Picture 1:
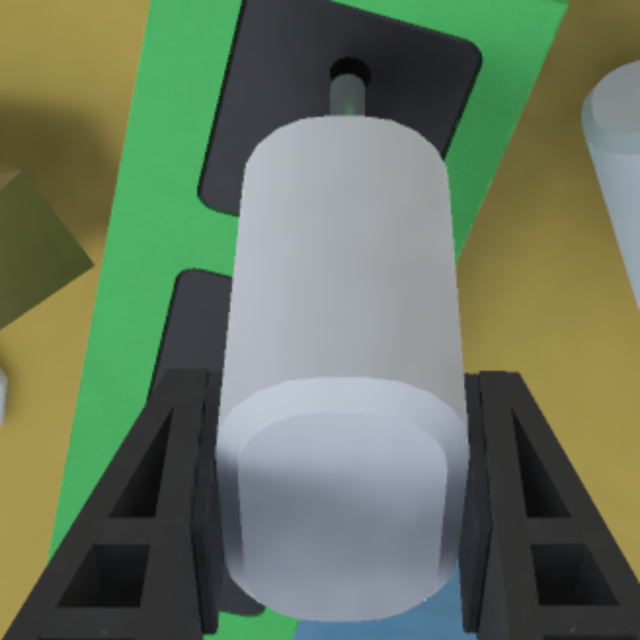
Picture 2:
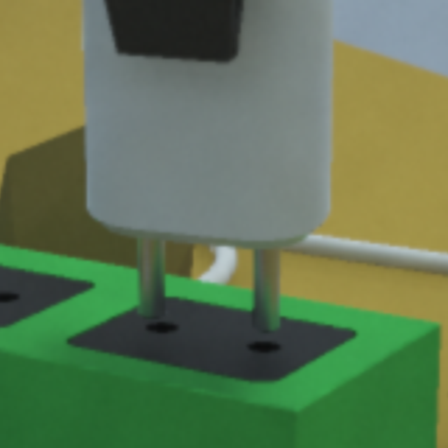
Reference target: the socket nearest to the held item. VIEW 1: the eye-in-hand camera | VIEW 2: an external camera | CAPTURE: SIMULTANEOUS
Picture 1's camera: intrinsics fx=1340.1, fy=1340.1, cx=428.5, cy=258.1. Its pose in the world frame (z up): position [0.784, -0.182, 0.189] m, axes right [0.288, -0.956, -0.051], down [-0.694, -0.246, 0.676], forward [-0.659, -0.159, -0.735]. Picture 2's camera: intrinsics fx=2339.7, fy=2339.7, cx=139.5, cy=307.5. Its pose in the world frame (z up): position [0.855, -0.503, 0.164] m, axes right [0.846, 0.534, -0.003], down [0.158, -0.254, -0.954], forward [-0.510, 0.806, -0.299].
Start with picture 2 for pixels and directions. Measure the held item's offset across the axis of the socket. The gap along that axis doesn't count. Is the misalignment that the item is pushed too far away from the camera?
No

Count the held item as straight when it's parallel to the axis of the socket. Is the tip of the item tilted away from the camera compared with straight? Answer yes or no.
yes

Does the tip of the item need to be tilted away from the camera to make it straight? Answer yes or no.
no

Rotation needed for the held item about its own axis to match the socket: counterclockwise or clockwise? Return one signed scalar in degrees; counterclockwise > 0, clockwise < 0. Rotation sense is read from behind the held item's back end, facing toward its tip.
-14

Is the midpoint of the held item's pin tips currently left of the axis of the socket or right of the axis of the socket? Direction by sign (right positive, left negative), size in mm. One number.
-0.6

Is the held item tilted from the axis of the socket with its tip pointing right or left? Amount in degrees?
right, 1°
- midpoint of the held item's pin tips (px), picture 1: (347, 146)
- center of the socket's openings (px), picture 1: (332, 130)
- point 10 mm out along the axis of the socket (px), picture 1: (324, 177)
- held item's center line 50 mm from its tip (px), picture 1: (343, 437)
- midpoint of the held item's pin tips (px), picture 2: (208, 321)
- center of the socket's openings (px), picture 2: (212, 337)
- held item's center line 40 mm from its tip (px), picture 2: (207, 80)
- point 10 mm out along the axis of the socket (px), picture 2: (212, 277)
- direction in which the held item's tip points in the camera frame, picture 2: [0.02, 0.92, 0.38]
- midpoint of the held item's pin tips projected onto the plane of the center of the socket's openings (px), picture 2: (208, 341)
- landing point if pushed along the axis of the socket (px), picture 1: (349, 131)
